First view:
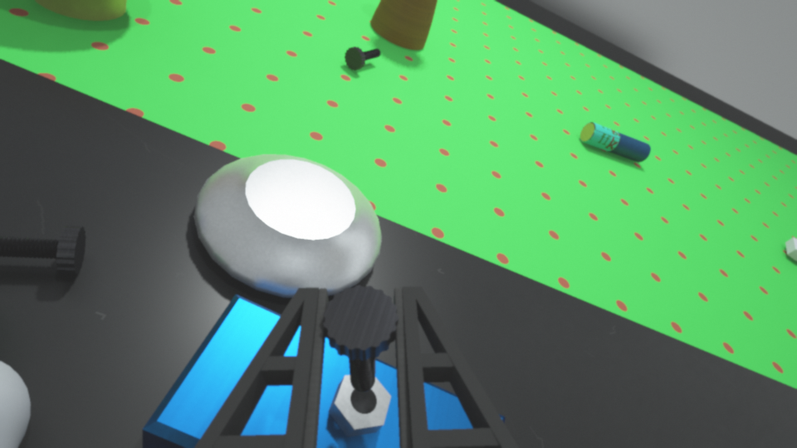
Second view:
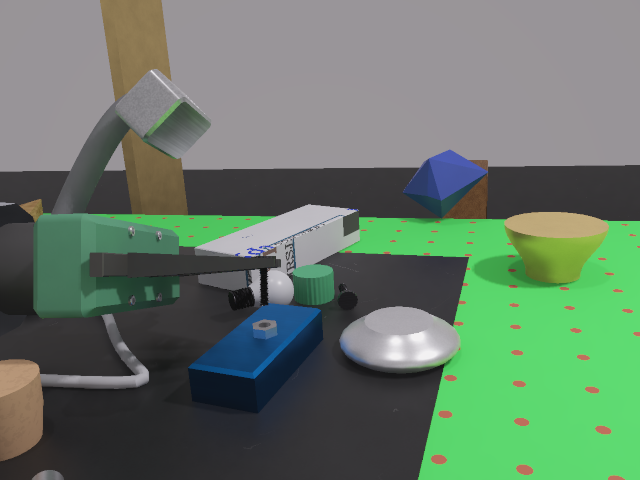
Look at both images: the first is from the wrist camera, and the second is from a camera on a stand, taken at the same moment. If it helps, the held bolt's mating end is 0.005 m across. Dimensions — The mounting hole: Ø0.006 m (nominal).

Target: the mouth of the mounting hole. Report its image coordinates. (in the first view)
(363, 399)
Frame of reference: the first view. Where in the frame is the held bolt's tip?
(362, 380)
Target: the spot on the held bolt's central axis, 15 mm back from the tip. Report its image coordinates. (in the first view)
(361, 342)
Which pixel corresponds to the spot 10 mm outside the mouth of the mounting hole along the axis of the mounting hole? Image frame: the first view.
(380, 380)
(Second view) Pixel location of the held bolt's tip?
(264, 305)
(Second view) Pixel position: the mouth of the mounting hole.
(264, 324)
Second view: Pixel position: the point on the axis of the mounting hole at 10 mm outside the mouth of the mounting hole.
(262, 305)
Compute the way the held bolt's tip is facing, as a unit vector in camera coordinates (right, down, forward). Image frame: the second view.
[0.02, 1.00, -0.05]
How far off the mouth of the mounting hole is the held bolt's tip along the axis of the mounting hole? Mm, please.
8.7 mm
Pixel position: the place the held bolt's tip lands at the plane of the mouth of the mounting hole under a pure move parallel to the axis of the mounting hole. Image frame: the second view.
(265, 322)
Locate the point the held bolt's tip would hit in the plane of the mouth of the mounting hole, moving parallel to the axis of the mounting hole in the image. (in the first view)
(349, 397)
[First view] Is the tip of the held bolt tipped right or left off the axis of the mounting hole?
Right
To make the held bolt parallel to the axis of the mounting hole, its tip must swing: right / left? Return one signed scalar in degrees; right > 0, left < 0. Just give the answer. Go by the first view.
-20
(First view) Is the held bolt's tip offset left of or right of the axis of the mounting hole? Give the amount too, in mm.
3.2 mm left
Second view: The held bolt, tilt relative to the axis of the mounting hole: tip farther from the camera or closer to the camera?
Closer
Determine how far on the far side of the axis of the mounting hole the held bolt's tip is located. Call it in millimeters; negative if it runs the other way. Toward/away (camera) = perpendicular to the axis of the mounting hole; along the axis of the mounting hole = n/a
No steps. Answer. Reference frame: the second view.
3.1
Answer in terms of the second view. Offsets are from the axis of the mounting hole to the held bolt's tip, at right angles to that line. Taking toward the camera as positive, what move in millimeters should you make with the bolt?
3.1 mm
